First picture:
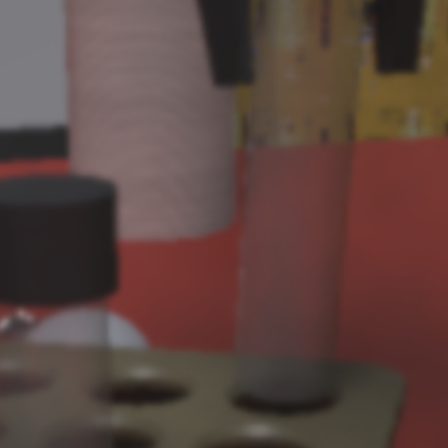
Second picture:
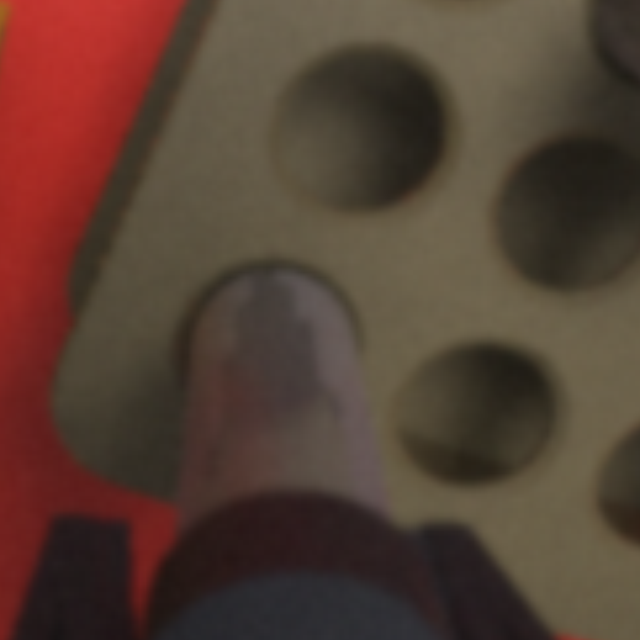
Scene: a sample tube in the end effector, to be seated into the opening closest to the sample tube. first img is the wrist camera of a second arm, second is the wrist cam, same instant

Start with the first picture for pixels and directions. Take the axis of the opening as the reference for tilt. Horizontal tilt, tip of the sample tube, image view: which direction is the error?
Left

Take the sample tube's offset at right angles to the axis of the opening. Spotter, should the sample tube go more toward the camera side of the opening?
No

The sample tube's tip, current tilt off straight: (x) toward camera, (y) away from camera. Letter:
y

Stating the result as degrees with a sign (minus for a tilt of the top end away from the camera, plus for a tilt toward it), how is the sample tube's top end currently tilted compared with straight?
+3.7°
